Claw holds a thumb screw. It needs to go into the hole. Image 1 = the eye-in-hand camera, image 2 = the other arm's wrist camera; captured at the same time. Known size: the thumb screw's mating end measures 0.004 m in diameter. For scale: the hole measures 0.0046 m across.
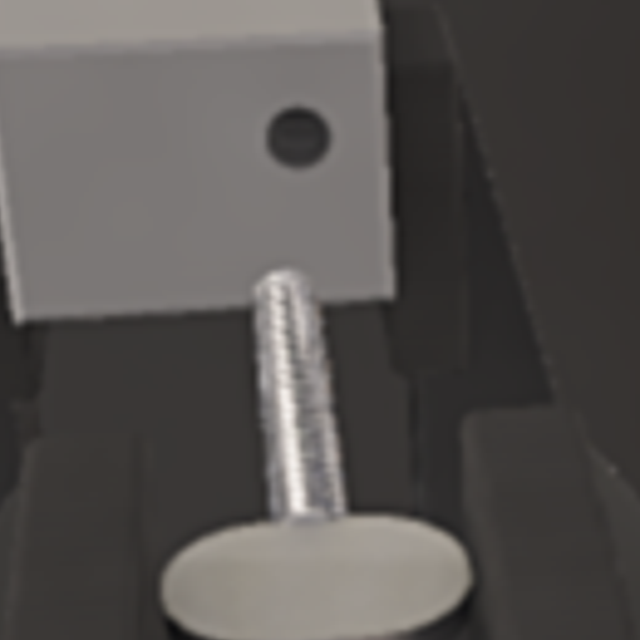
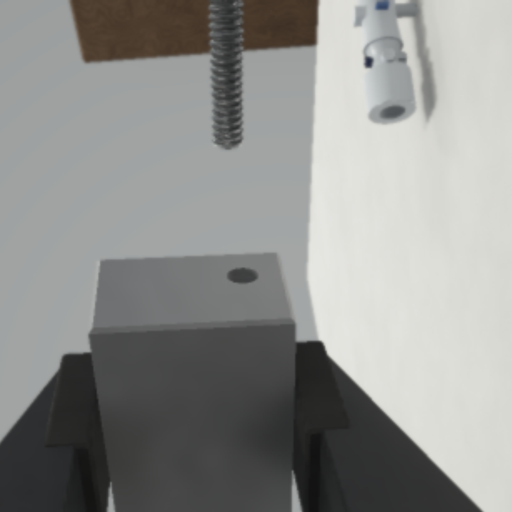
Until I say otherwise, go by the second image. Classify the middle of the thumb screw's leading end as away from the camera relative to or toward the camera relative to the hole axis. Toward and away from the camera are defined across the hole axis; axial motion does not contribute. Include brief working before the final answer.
The second image: leading end at [227, 143], hole at [242, 275]
The first image: leading end at [286, 297], hole at [298, 138]
Let g be the gap along the axis, d the offset away from the second image's camera, and s the offset to the right in the second image
s ≈ -1.5 mm
In the second image it looks 16.2 mm out along the axis: 0.88 g + 0.47 d = 16.2
In the first image it looks 9.6 mm out along the axis: 0.38 g - 0.92 d + 0.08 s = 9.6
Solving: g = 19.7 mm, d = -2.4 mm
Answer: toward

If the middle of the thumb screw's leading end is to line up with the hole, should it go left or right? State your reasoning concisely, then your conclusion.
Leading end at [227, 143], hole at [242, 275]
Gap along the axis ≈ 19.7 mm
Pushed straight in, it lands at [231, 283]
Its miss has a component of 11.0 px left
Scale that way ≈ 7.17 px/mm
Offset = 11.0 / 7.17 = 1.5 mm
Answer: right

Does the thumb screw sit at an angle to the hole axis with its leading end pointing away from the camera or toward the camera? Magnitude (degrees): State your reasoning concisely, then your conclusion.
Leading end at [227, 143]
10 mm back along its center line: [226, 60]
If it were straight, that would be at [225, 59]
The difference has a component of 0.4 px toward the camera
At about 2.35 px/mm, that's 0.4 / 2.35 = 0.2 mm
Its rear end leans asin(0.2 / 10) = 1° that way, so its leading end points away from the camera
Answer: away, 1 degree
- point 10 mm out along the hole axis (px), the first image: [304, 198]
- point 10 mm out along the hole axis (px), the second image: [241, 208]
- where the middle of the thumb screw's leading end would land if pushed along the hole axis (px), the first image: [276, 171]

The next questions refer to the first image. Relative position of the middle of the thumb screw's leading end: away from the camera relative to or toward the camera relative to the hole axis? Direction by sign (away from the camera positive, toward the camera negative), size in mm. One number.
2.3

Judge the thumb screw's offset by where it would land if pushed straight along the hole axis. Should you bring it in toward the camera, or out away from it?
In toward the camera

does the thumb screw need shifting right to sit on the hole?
yes

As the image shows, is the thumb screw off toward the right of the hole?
No
